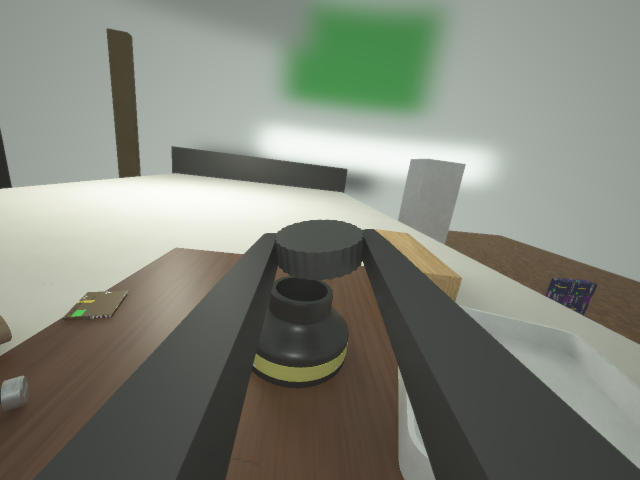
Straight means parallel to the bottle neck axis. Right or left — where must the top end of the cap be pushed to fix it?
It must be pushed to the right.
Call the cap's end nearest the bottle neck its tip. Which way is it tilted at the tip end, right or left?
right
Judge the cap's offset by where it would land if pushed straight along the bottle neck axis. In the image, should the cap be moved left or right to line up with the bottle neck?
Left
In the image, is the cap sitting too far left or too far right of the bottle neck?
Right
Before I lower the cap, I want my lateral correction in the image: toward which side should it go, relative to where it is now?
The left.
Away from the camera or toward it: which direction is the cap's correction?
Away from the camera.
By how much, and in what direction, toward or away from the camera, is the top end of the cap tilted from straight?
8° toward the camera
